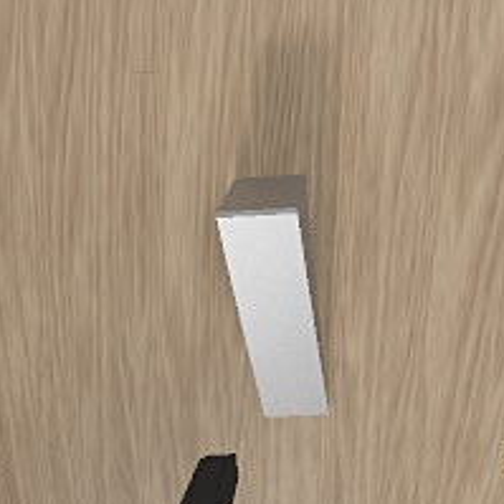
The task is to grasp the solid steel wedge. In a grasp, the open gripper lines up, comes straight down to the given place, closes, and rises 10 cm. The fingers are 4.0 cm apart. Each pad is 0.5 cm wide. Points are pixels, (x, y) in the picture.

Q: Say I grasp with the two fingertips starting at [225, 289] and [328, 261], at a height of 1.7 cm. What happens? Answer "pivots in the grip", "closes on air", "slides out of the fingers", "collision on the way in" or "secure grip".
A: secure grip
